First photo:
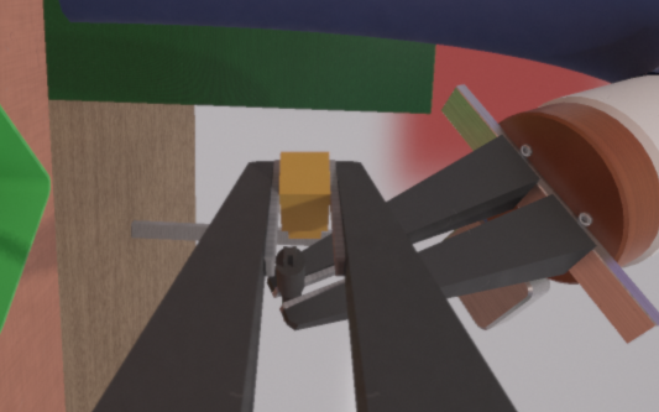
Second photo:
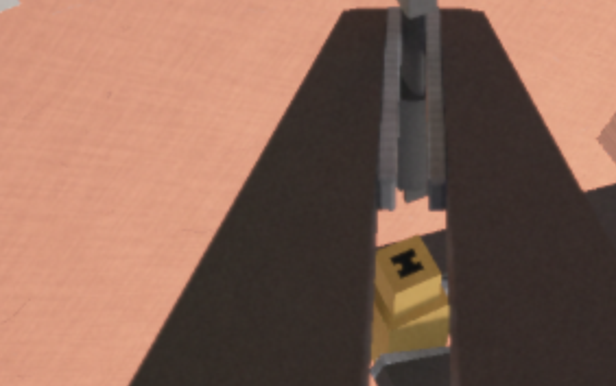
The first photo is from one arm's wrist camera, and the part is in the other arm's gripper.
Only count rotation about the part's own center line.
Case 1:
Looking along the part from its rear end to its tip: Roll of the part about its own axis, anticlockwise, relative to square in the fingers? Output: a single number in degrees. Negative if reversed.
25
